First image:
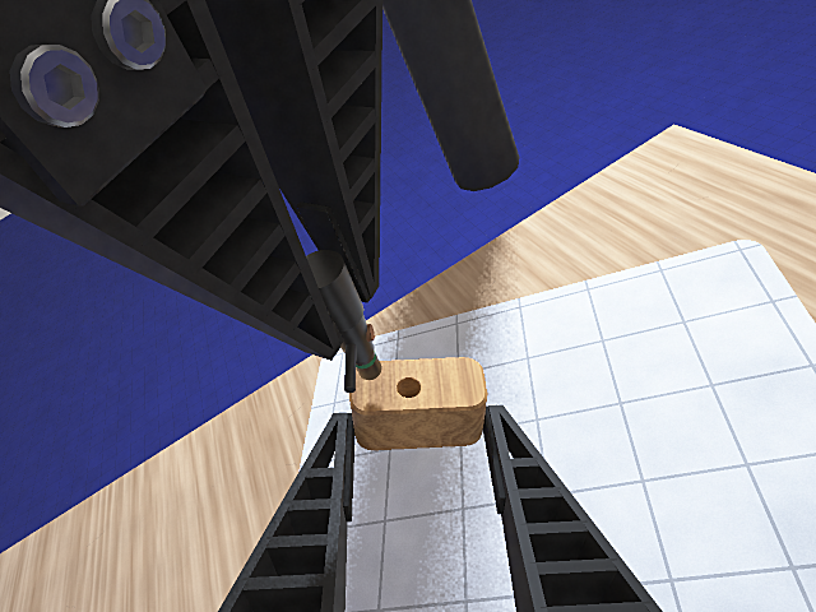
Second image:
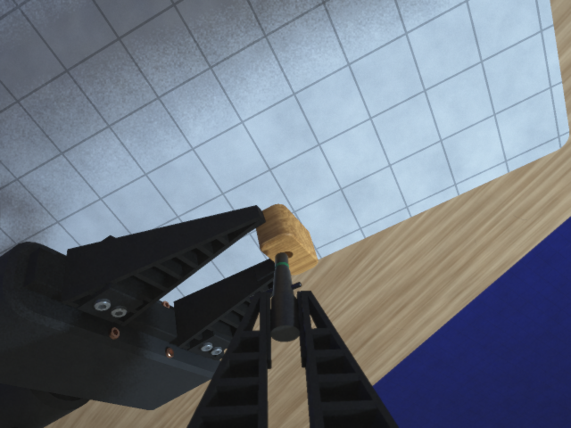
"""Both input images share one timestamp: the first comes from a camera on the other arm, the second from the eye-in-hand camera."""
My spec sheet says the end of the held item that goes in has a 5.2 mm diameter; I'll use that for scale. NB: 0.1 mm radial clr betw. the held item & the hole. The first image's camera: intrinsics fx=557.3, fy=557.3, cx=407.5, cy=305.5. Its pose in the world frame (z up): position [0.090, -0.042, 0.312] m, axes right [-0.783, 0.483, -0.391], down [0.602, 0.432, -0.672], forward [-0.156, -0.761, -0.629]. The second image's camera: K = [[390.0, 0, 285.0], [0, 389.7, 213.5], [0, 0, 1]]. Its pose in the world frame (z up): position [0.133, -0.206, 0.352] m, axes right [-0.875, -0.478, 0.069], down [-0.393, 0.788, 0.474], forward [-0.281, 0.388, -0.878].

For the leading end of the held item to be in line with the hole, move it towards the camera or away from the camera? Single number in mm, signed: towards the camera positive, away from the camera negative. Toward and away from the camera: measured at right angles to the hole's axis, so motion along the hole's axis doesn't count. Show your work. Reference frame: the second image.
The second image: tip at [281, 256], hole at [286, 255]
The first image: tip at [371, 371], hole at [408, 387]
Let g be the gap along the axis, d the offset away from the second image's camera, and s the offset to the right in the second image
s ≈ -1.9 mm
In the second image it looks -0.1 mm out along the axis: 0.83 g + 0.56 d = -0.1
In the first image it looks -8.2 mm across the axis (right is positive): 0.94 d + 0.34 s = -8.2
Solving: g = 5.3 mm, d = -8.0 mm
Answer: -8.0

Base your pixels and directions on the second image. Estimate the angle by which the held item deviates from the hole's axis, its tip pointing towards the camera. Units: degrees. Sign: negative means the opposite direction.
-10
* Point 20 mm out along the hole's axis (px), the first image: [407, 329]
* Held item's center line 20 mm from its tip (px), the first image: [342, 316]
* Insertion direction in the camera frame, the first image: [0.02, 0.69, 0.72]
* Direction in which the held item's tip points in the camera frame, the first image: [0.23, 0.62, 0.75]
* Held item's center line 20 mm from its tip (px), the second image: [283, 298]
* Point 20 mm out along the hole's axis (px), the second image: [297, 298]
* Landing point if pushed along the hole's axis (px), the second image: [278, 245]
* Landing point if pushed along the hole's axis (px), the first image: [372, 385]

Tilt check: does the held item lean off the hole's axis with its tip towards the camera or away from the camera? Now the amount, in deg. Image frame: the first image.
3 degrees away

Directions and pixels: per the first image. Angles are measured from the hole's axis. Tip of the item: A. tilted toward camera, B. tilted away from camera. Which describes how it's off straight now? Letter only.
B
